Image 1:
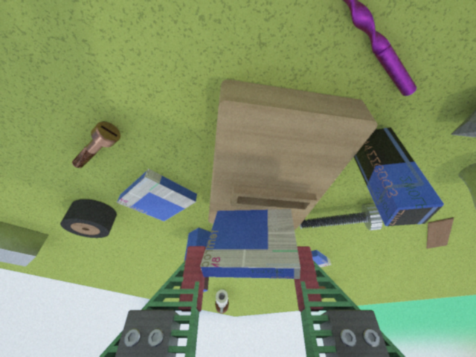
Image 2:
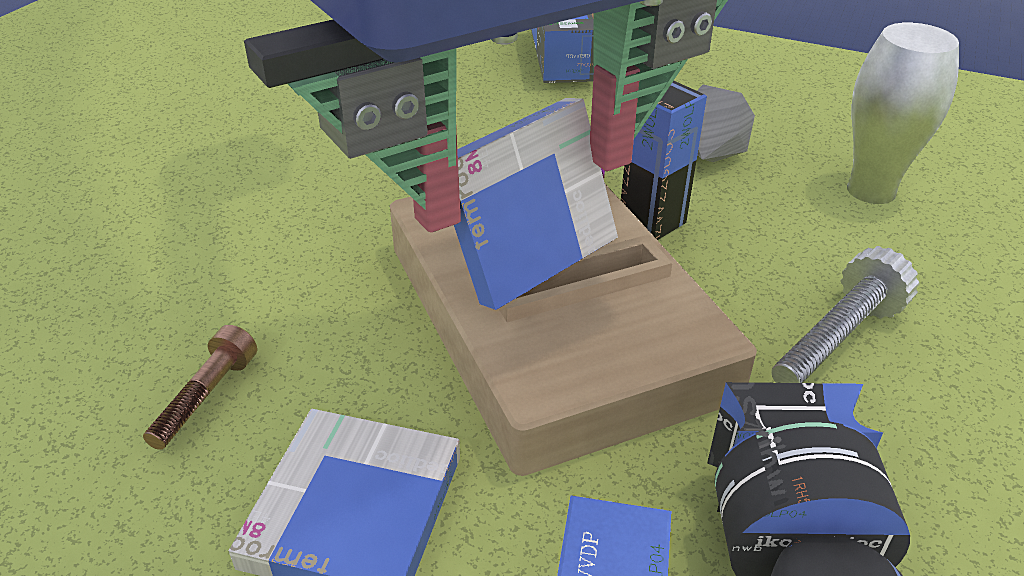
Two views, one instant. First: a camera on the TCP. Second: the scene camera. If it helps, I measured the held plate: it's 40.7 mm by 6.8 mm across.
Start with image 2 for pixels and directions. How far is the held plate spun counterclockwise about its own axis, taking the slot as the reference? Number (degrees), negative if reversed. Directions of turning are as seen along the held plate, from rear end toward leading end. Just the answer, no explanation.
16
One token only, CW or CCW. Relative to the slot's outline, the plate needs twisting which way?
CW
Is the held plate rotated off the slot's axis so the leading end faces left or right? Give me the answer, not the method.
Right
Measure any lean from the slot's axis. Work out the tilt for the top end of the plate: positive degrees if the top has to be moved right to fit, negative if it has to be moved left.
+17°
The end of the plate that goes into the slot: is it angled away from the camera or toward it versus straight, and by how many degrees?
Toward the camera, 14°
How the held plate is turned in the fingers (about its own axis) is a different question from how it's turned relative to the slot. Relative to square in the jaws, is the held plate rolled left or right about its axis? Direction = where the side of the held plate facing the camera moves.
Right
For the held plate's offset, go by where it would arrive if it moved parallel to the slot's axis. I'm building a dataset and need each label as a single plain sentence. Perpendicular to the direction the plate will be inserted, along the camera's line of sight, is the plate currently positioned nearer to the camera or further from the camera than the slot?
It is positioned nearer to the camera.
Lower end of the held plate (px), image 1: (253, 214)
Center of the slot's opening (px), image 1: (273, 203)
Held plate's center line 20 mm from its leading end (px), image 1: (251, 241)
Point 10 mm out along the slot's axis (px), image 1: (274, 219)
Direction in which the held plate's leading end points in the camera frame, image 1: [0.10, -0.48, 0.87]
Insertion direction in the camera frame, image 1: [0.00, -0.77, 0.64]
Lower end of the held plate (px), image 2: (551, 270)
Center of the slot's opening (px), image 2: (580, 270)
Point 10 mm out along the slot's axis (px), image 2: (582, 239)
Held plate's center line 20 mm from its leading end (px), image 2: (530, 197)
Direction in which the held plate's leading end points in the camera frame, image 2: [0.27, 0.87, 0.40]
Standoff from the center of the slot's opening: 6.0 mm
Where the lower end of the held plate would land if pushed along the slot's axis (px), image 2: (550, 288)
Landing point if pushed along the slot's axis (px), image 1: (253, 205)
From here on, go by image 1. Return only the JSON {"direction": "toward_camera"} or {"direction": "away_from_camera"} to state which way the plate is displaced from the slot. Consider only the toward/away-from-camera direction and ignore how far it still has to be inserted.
{"direction": "away_from_camera"}
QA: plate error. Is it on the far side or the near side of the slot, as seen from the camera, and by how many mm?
Far side, 0.8 mm
